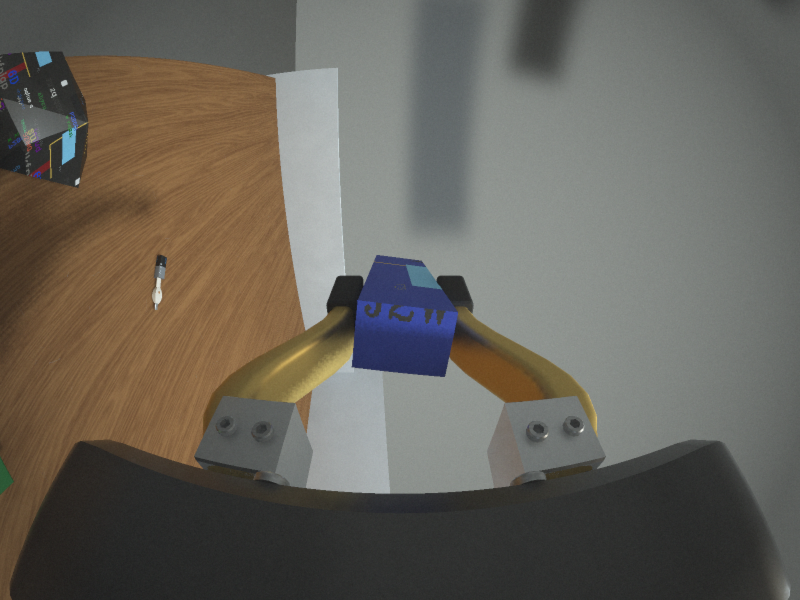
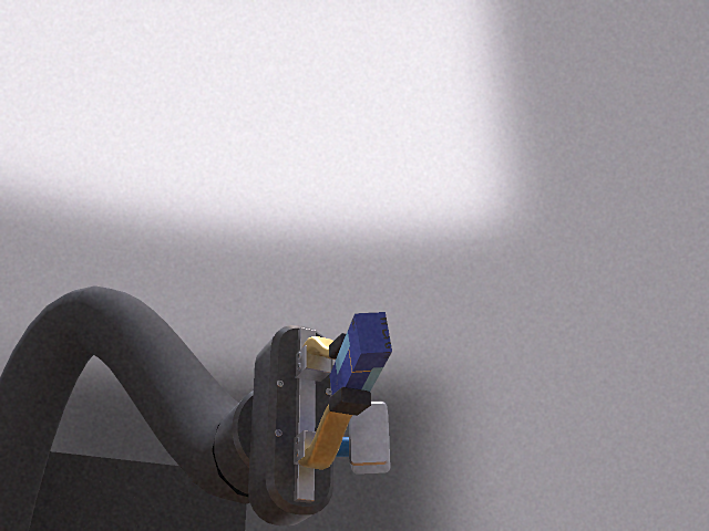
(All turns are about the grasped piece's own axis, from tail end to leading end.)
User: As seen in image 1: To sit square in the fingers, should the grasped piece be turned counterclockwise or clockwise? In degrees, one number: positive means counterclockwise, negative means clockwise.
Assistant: +8
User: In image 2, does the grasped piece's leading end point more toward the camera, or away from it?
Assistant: toward
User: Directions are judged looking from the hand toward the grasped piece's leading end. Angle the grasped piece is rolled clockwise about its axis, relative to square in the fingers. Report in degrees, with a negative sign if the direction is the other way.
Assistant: +8
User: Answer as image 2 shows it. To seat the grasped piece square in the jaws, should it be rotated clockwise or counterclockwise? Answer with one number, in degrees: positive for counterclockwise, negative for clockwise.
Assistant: -8
